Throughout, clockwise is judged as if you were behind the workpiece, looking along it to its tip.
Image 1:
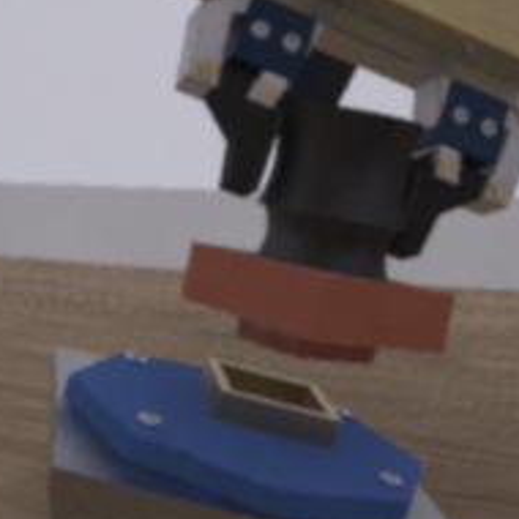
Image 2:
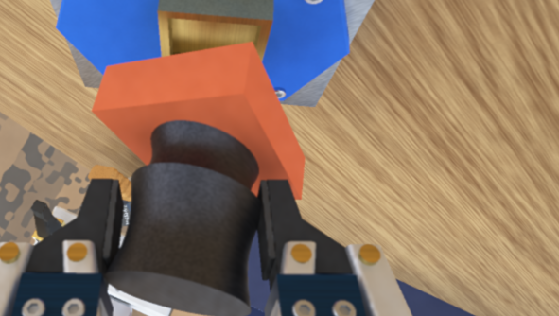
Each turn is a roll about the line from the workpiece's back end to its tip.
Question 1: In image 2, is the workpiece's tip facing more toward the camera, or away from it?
away
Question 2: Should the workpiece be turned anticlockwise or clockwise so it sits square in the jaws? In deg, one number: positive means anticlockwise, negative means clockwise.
-25
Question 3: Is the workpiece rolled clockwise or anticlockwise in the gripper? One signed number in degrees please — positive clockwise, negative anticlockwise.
-25
